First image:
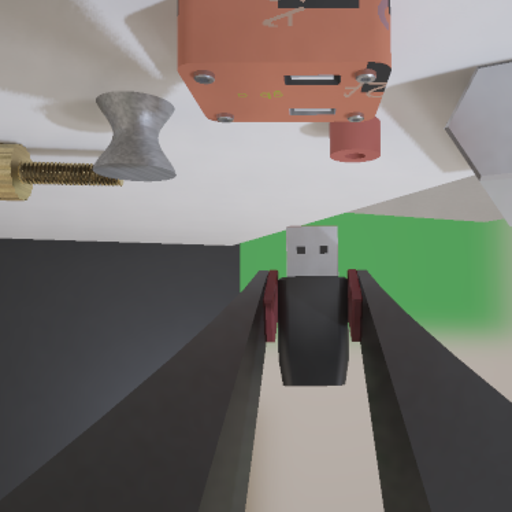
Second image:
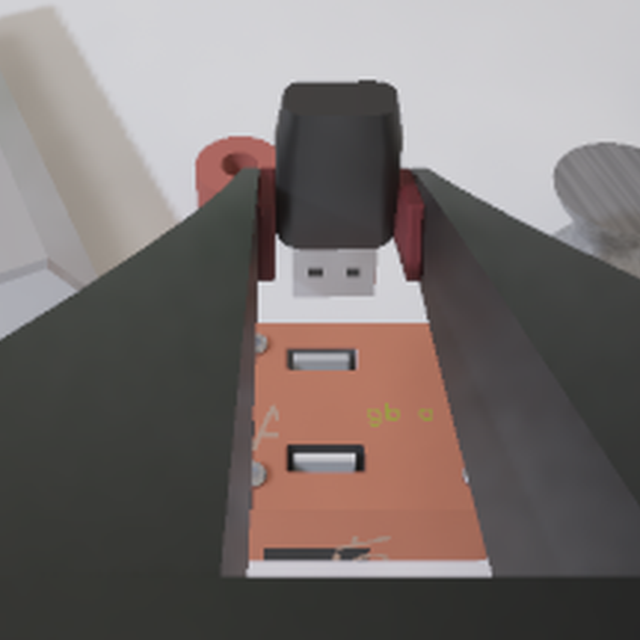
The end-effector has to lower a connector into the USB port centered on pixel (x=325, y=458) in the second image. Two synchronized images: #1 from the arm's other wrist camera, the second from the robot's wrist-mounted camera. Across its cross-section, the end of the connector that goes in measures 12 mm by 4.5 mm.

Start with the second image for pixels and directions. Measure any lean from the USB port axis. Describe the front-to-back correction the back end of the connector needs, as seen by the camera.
Leaning away from the camera
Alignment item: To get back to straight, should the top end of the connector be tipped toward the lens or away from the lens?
The top end should be tipped 3.4° away from the lens.
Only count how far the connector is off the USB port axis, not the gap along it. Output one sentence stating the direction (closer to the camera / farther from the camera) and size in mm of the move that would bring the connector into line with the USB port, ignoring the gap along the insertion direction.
Move it 7.5 mm closer to the camera.
